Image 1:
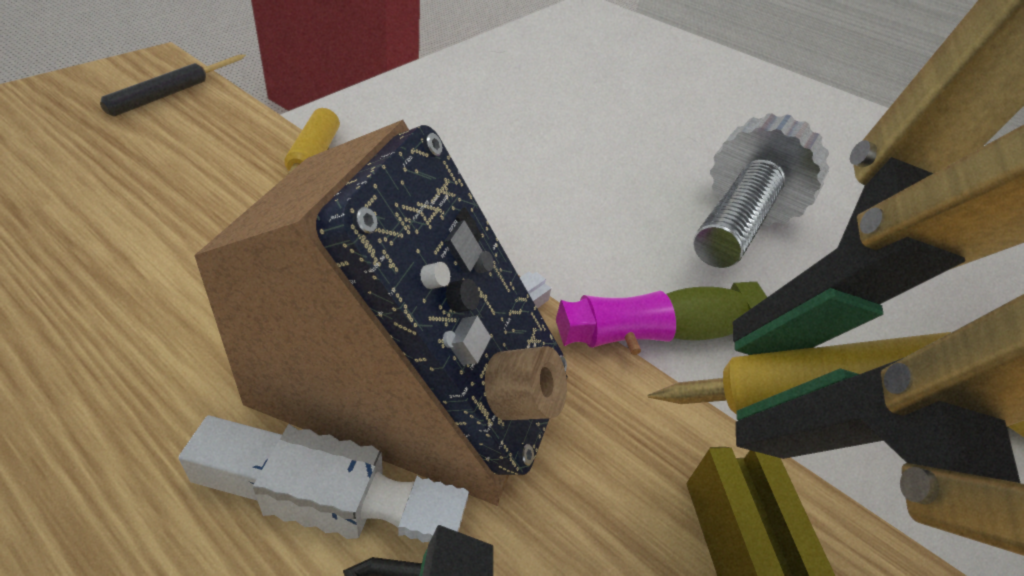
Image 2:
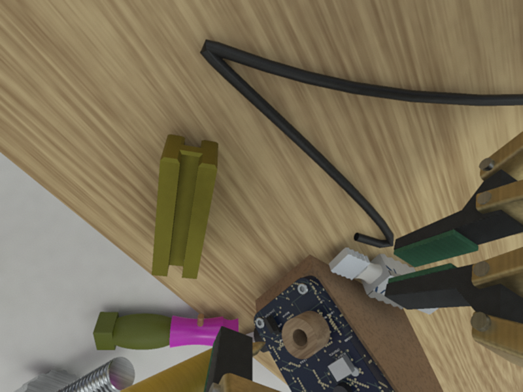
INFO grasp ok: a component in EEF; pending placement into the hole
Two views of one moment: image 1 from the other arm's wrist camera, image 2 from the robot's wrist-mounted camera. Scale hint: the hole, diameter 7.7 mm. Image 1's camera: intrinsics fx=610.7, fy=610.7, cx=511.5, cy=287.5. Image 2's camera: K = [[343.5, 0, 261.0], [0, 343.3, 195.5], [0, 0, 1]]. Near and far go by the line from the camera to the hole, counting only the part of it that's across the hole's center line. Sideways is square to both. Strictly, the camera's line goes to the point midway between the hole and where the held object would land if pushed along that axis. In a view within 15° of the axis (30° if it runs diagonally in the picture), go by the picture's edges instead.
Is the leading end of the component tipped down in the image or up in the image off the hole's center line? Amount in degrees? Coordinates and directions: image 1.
down, 2 degrees

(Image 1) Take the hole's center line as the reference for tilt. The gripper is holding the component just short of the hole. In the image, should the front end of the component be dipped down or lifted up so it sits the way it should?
up

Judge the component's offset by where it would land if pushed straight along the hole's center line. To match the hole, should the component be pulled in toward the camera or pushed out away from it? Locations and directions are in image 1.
Pulled in

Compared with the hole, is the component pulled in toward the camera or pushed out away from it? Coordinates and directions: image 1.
Pushed out

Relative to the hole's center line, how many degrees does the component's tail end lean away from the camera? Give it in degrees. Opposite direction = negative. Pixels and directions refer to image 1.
1

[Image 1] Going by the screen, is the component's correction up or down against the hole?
The correction is up on the screen.

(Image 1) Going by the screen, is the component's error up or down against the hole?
The error is down on the screen.
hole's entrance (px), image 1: (549, 381)
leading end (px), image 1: (648, 396)
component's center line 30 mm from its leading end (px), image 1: (784, 383)
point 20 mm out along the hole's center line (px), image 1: (622, 375)
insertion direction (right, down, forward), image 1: [-0.83, 0.15, 0.53]
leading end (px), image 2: (264, 342)
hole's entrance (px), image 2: (298, 338)
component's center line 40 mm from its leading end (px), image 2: (188, 384)
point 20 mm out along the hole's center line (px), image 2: (274, 352)
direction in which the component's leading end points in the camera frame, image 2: [0.60, 0.02, 0.80]
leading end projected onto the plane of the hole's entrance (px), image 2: (295, 325)
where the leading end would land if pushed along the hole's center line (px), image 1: (555, 401)
